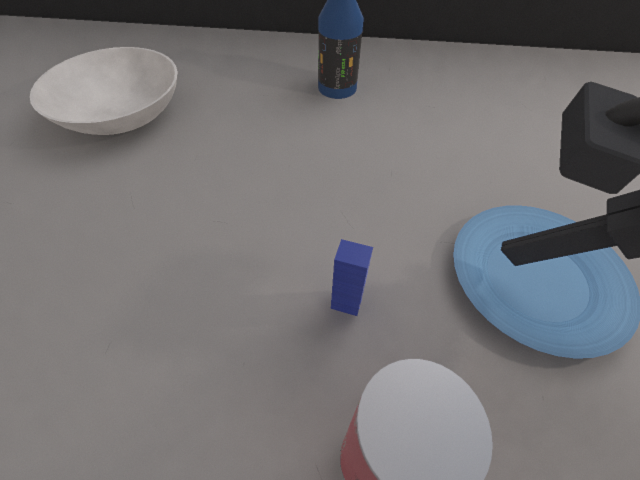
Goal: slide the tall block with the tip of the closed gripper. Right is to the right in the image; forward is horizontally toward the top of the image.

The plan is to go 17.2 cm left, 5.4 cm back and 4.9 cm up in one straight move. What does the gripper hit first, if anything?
The tall block
